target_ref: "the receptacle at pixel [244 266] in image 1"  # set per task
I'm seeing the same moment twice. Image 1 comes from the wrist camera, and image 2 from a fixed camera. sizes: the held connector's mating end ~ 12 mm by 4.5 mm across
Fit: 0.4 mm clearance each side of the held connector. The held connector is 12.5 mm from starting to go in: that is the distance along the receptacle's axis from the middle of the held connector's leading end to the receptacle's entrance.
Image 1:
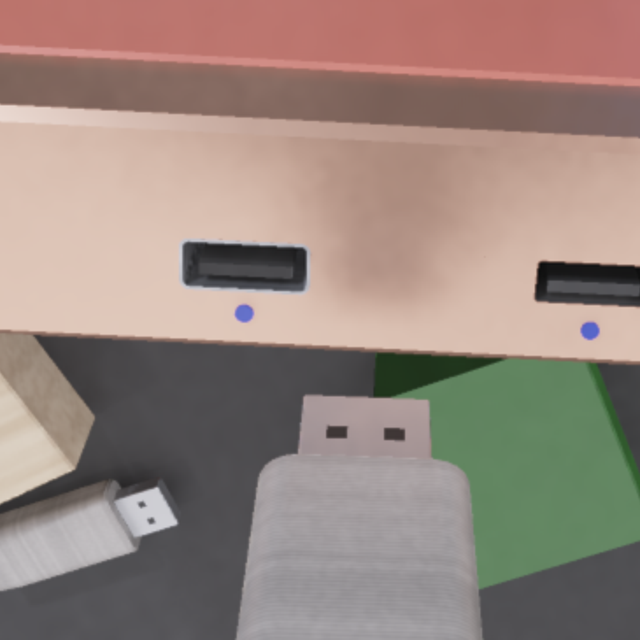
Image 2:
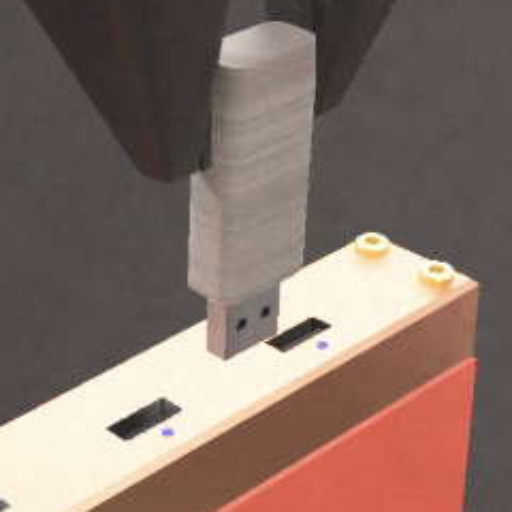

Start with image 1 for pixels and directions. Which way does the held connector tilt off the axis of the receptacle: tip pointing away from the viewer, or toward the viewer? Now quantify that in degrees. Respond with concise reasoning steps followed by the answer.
If it were straight, the held connector would be seen about 35° from end-on
It's seen about 37° from end-on
Its tail end leans 37 - 35 = 2° away from the viewer, so its tip points toward the viewer
So: 2° toward
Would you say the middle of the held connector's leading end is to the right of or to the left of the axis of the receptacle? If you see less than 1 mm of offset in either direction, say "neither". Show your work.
Tip at [365, 415], receptacle at [244, 266]
Gap along the axis ≈ 12.5 mm
Pushed straight in, it lands at [369, 346]
Its miss has a component of 135.3 px to the right
Scale that way ≈ 9.67 px/mm
Offset = 135.3 / 9.67 = 14.0 mm
So: right
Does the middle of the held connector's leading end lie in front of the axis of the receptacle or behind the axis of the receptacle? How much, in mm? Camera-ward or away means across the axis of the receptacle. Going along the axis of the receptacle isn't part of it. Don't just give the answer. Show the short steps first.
Image 1: tip at [365, 415], receptacle at [244, 266]
Image 2: tip at [241, 342], receptacle at [144, 419]
Let g be the gap along the axis, d the offset away from image 1's camera, and s the offset to the right in image 1
s ≈ 14.0 mm
In image 1 it looks 11.1 mm out along the axis: 0.49 g + 0.87 d - 0.09 s = 11.1
In image 2 it looks 11.5 mm out along the axis: 0.82 g - 0.46 d + 0.34 s = 11.5
Solving: g = 12.3 mm, d = 7.3 mm
So: 7.3 mm behind
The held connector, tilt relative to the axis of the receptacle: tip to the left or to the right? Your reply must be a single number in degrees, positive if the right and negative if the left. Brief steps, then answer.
Tip at [365, 415]
20 mm back along its center line: [361, 564]
If it were straight, that would be at [357, 556]
The difference has a component of 5.4 px to the right
At about 12.15 px/mm, that's 5.4 / 12.15 = 0.4 mm
Its tail end leans asin(0.4 / 20) = 1° that way, so its tip points to the left
So: -1
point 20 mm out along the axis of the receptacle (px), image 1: [217, 375]
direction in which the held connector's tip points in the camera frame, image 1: [-0.01, -0.44, 0.90]
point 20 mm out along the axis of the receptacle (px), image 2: [141, 312]
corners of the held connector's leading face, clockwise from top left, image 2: [204, 351], [258, 323], [278, 334], [224, 362]
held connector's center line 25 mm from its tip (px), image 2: [249, 202]
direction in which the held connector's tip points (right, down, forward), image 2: [0.01, 0.82, 0.57]
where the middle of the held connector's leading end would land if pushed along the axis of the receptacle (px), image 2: [241, 408]
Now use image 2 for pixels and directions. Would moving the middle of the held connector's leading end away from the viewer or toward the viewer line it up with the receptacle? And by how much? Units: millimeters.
2.8 mm toward
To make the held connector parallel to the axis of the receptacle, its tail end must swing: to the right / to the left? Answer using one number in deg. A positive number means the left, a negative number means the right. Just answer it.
+2
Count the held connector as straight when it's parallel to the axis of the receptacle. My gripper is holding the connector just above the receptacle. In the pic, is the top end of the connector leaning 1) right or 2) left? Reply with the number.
1
